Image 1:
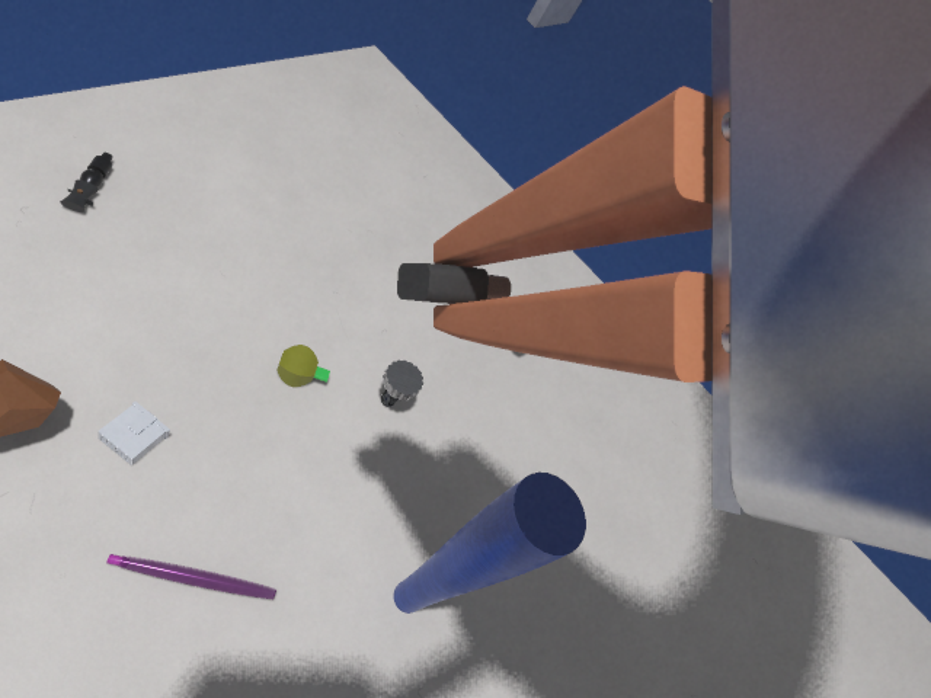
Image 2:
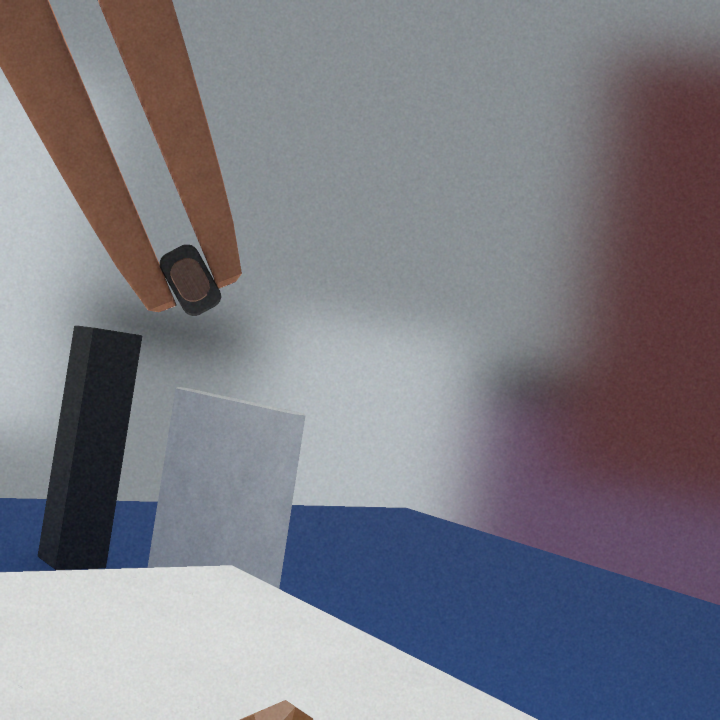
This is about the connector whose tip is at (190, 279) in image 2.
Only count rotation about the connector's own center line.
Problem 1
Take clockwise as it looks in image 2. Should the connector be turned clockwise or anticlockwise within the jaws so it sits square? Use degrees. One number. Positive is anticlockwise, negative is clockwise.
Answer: -6

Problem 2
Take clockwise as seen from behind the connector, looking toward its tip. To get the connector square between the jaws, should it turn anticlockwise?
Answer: yes

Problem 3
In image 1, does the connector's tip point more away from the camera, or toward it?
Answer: away

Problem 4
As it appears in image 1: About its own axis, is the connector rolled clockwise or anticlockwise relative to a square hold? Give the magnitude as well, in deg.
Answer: clockwise, 6°

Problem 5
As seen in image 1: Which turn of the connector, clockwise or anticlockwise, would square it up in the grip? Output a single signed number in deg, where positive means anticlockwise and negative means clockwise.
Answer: 6
